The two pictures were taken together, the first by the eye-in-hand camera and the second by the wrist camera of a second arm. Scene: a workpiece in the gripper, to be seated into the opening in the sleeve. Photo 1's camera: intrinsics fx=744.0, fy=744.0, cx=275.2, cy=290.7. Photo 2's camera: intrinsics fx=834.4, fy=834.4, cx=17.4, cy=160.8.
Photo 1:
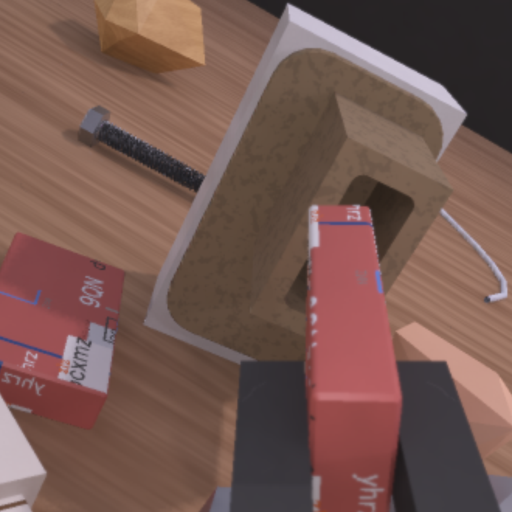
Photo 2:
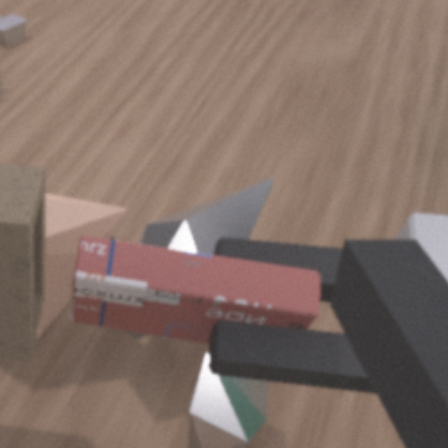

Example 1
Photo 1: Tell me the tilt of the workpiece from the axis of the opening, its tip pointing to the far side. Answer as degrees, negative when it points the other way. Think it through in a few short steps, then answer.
If it were straight, the workpiece would be seen about 27° from end-on
It's seen about 30° from end-on
Its rear end leans 30 - 27 = 3° to the far side, so its tip points to the near side
=> -3
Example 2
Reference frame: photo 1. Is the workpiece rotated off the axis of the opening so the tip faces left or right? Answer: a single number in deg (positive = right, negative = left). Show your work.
Tip at [336, 275]
50 mm back along its center line: [347, 437]
If it were straight, that would be at [359, 422]
The difference has a component of 14.6 px left
At about 6.45 px/mm, that's 14.6 / 6.45 = 2.3 mm
Its rear end leans asin(2.3 / 50) = 3° that way, so its tip points right
=> 3
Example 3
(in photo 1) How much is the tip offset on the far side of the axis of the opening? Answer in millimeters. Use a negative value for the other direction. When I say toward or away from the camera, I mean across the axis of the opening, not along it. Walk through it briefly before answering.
Photo 1: tip at [336, 275], opening at [347, 254]
Photo 2: tip at [75, 280], opening at [38, 265]
Let g be the gap along the axis, d the offset away from photo 1's camera, and s the offset to the right in photo 1
s ≈ -3.2 mm
In photo 1 it looks 4.0 mm out along the axis: 0.44 g + 0.9 d + 0.02 s = 4.0
In photo 2 it looks 10.3 mm out along the axis: 0.99 g + 0.12 d + 0.03 s = 10.3
Solving: g = 10.6 mm, d = -0.7 mm
=> -0.7
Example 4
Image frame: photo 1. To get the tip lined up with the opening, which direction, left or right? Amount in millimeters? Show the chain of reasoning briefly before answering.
Tip at [336, 275], opening at [347, 254]
Gap along the axis ≈ 10.6 mm
Pushed straight in, it lands at [332, 254]
Its miss has a component of 14.4 px left
Scale that way ≈ 4.44 px/mm
Offset = 14.4 / 4.44 = 3.2 mm
=> 3.2 mm right
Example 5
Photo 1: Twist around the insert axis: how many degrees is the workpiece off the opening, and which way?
27°, counterclockwise
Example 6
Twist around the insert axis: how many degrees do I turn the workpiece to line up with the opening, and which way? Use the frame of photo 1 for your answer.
27°, clockwise
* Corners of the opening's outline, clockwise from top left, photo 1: [357, 170], [418, 200], [338, 329], [280, 304]
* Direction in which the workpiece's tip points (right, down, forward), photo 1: [0.03, -0.52, 0.85]
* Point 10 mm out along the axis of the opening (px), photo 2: [74, 268]
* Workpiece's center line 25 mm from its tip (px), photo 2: [167, 295]
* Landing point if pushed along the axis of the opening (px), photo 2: [36, 276]
